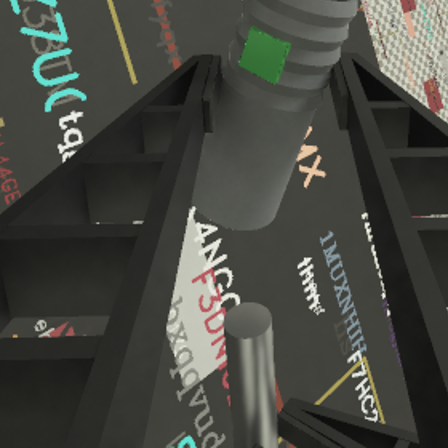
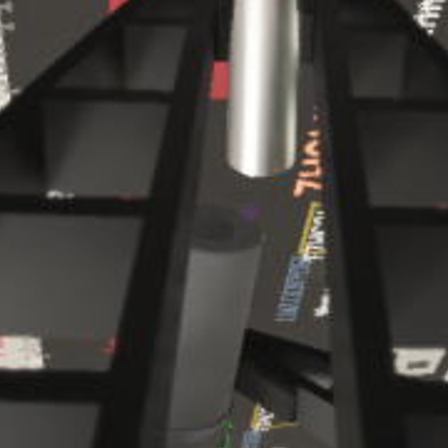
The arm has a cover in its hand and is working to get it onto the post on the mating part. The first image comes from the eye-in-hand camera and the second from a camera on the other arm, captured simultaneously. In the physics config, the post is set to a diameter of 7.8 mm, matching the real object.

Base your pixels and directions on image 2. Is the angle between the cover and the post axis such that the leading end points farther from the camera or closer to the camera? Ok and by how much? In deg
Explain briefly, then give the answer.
Leading end at (205, 225)
10 mm back along its center line: (190, 299)
If it were straight, that would be at (204, 286)
The difference has a component of 16.4 px closer to the camera
At about 5.63 px/mm, that's 16.4 / 5.63 = 2.9 mm
Its rear end leans asin(2.9 / 10) = 17° that way, so its leading end points farther from the camera
Final answer: farther, 17°

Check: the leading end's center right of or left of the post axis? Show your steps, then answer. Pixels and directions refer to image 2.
Leading end at (205, 225), post at (260, 155)
Gap along the axis ≈ 16.1 mm
Pushed straight on, it lands at (205, 117)
Its miss has a component of 55.5 px left
Scale that way ≈ 8.55 px/mm
Offset = 55.5 / 8.55 = 6.5 mm
Final answer: left

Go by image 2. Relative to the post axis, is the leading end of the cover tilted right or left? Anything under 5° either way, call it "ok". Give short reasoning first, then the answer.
Leading end at (205, 225)
10 mm back along its center line: (190, 299)
If it were straight, that would be at (204, 286)
The difference has a component of 13.4 px left
At about 7.74 px/mm, that's 13.4 / 7.74 = 1.7 mm
Its rear end leans asin(1.7 / 10) = 10° that way, so its leading end points right
Final answer: right

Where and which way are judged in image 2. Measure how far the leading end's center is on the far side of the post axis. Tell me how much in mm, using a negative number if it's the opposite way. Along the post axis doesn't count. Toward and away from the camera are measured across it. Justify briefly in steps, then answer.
Image 2: leading end at (205, 225), post at (260, 155)
Image 1: leading end at (232, 200), post at (247, 319)
Let g be the gap along the axis, d the offset away from image 2's camera, and s the offset to the right in image 2
s ≈ -6.5 mm
In image 2 it looks 8.9 mm out along the axis: 0.81 g - 0.58 d - 0.02 s = 8.9
In image 1 it looks 18.5 mm out along the axis: 0.73 g + 0.47 d - 0.51 s = 18.5
Solving: g = 16.1 mm, d = 7.3 mm
Final answer: 7.3
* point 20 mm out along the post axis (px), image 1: (240, 214)
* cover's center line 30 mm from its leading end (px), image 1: (287, 40)
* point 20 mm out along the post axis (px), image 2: (256, 292)
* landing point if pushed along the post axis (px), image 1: (238, 278)
